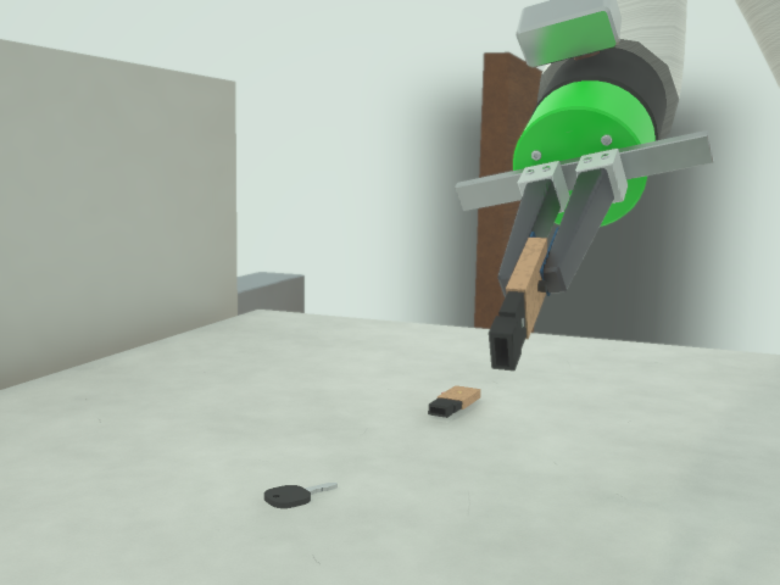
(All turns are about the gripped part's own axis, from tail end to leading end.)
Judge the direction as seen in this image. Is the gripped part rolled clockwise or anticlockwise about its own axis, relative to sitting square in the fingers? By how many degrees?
clockwise, 14°
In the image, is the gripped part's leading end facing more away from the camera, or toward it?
toward
